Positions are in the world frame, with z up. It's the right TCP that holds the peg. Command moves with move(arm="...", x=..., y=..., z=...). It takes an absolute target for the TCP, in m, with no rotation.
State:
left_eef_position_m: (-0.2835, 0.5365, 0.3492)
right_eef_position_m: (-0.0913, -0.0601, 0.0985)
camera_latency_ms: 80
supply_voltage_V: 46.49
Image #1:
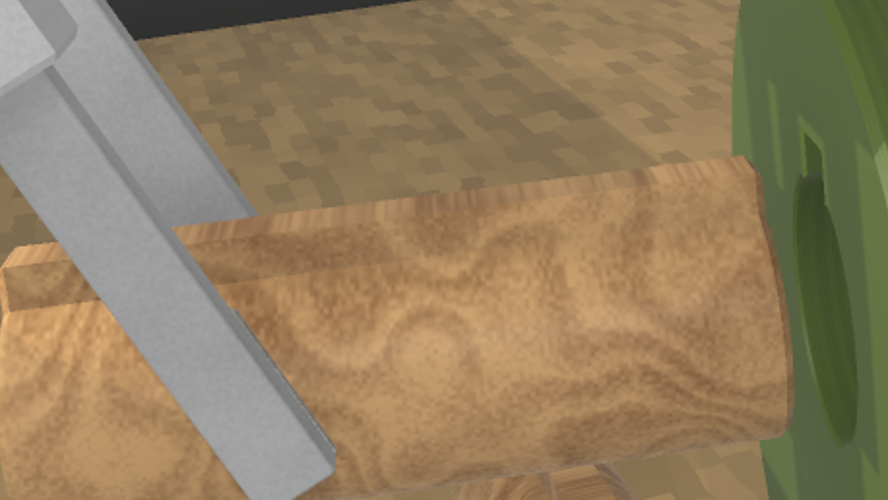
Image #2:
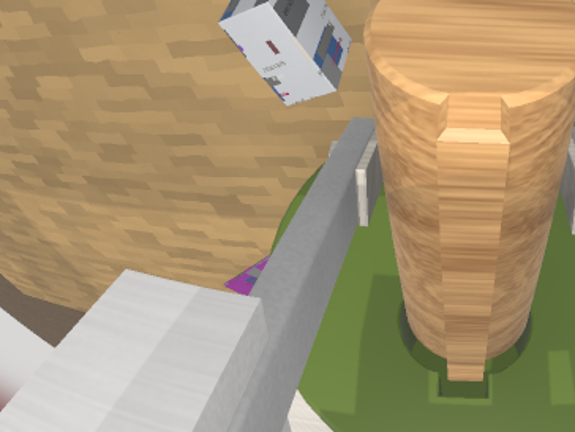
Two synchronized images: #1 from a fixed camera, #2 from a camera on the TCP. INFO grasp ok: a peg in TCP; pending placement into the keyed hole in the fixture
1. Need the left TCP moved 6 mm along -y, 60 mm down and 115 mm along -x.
move(arm="left", x=-0.3985, y=0.5305, z=0.2892)
